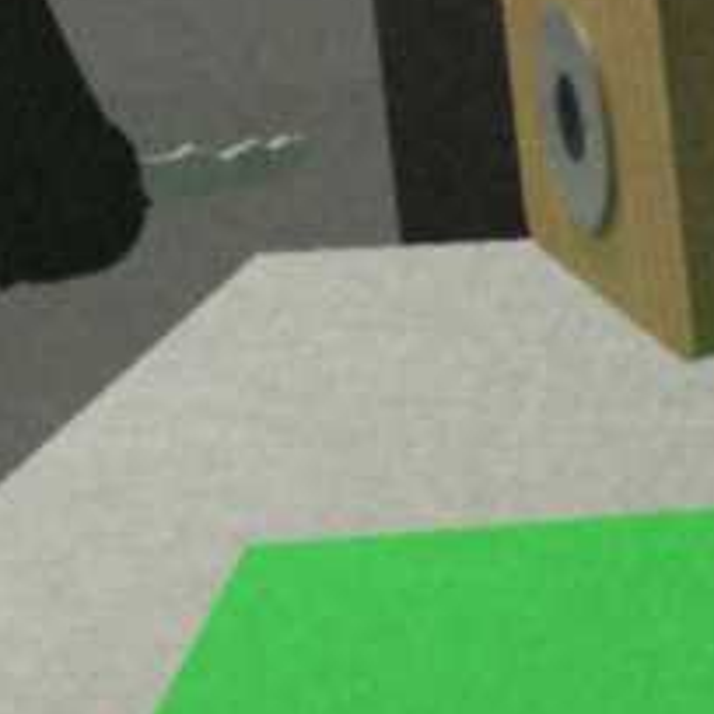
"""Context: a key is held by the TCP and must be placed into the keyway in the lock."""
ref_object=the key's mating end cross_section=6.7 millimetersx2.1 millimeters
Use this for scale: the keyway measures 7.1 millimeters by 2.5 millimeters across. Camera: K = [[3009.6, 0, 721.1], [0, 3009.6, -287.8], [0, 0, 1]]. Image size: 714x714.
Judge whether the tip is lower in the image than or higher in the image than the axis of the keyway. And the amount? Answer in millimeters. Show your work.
Tip at [309, 146], keyway at [569, 117]
Gap along the axis ≈ 36.1 mm
Pushed straight in, it lands at [568, 99]
Its miss has a component of 17.9 px toward the top of the picture
Scale that way ≈ 7.37 px/mm
Offset = 17.9 / 7.37 = 2.4 mm
Final answer: higher, 2.4 mm
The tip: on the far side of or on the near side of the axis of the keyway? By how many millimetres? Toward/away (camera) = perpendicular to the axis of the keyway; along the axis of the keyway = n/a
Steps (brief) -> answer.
Tip at [309, 146], keyway at [569, 117]
Gap along the axis ≈ 36.1 mm
Pushed straight in, it lands at [568, 99]
Its miss has a component of 1.9 px to the near side
Scale that way ≈ 1.94 px/mm
Offset = 1.9 / 1.94 = 1.0 mm
Final answer: near side, 1.0 mm
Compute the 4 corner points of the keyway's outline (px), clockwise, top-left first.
[564, 90], [569, 93], [575, 144], [569, 141]
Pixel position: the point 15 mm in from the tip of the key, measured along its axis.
[198, 169]
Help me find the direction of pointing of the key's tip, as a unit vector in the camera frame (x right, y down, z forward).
[0.92, -0.15, 0.36]
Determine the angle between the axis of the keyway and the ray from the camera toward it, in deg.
75 degrees
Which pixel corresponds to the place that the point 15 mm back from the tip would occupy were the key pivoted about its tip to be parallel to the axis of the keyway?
[197, 167]
